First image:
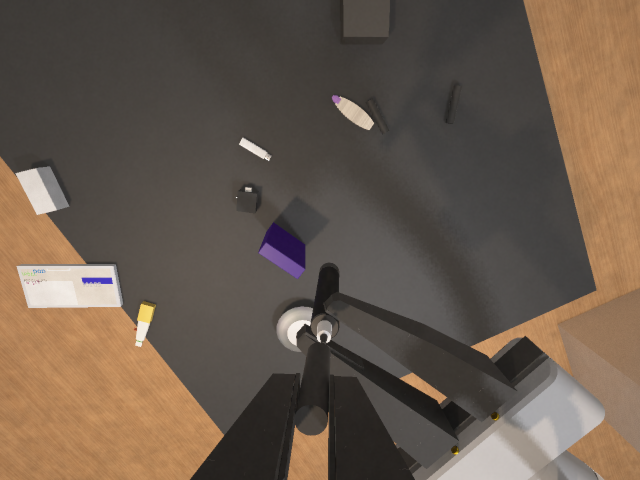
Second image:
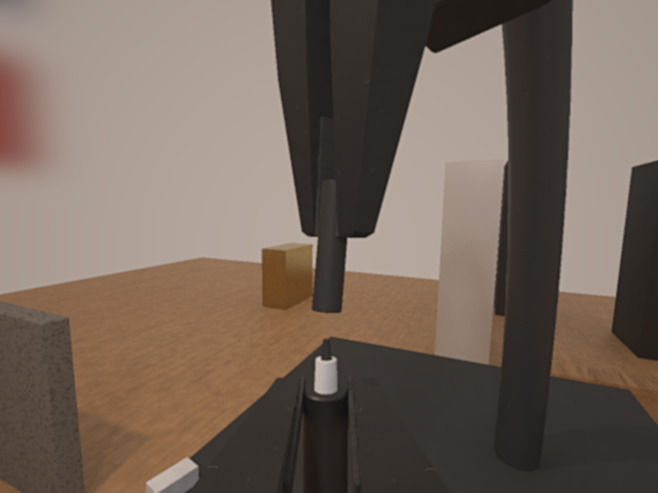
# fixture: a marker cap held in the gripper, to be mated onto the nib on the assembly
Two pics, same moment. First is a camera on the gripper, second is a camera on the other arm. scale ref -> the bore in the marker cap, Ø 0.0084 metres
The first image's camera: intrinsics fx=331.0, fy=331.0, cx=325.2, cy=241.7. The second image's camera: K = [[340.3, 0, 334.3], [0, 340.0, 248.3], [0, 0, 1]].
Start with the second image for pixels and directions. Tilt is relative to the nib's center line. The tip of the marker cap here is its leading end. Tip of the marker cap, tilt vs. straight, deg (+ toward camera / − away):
3.4°
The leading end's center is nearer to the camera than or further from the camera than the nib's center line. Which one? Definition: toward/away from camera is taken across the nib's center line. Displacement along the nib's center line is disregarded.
further
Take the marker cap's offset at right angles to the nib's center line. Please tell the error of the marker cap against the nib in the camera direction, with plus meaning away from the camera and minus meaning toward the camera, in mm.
+2 mm
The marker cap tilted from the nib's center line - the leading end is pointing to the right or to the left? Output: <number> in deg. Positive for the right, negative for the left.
-4.3
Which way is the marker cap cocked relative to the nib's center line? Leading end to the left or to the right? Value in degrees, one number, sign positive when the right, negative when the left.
-4.3
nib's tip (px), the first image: [323, 344]
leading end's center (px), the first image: [319, 353]
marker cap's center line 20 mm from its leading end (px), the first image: [316, 376]
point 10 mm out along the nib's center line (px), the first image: [322, 356]
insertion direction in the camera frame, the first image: [0.04, -0.23, 0.97]
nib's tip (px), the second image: [326, 339]
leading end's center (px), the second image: [326, 311]
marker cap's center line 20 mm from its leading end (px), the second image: [331, 254]
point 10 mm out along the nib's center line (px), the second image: [326, 310]
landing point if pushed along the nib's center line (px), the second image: [326, 338]
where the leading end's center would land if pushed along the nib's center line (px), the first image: [320, 342]
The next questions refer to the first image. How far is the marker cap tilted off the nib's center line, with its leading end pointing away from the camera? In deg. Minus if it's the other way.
5.4
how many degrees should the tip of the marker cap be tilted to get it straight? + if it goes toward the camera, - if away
+5.4°
